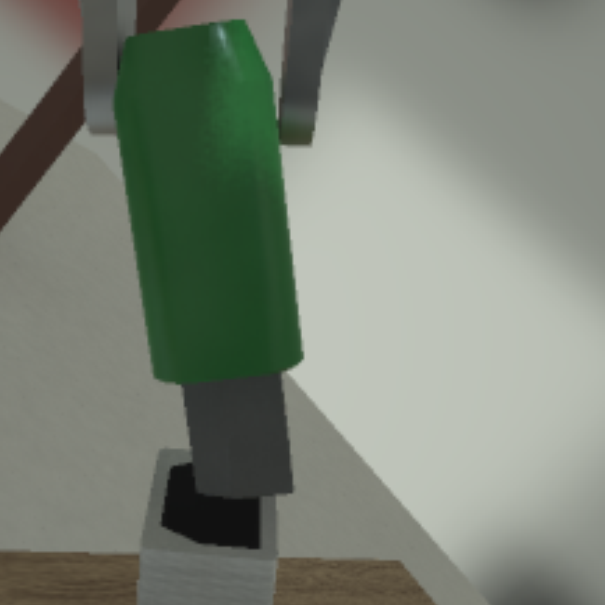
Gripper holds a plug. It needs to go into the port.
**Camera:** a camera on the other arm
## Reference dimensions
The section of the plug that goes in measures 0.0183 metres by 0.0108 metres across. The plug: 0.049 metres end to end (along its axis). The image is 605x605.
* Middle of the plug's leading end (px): (245, 468)
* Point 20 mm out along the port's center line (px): (225, 347)
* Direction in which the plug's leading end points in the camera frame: [0.14, 0.97, 0.21]
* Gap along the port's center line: 5 mm
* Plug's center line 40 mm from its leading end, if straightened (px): (278, 126)
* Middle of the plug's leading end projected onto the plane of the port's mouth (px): (242, 505)
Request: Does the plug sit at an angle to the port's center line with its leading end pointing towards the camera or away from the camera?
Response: Towards
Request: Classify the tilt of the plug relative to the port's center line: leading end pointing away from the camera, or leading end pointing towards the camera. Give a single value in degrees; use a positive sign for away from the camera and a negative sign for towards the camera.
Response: -9
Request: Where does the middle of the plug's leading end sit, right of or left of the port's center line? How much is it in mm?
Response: Right, 4 mm
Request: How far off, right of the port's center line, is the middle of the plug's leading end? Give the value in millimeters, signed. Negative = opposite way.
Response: 4
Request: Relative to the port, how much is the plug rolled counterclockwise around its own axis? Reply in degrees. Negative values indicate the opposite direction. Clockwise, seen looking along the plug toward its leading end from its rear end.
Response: 0
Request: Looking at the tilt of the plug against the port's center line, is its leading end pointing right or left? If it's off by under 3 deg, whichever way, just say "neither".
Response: Right
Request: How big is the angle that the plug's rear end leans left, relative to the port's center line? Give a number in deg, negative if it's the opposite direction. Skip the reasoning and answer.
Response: 12
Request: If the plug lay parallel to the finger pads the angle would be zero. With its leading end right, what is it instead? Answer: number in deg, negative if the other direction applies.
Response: 11
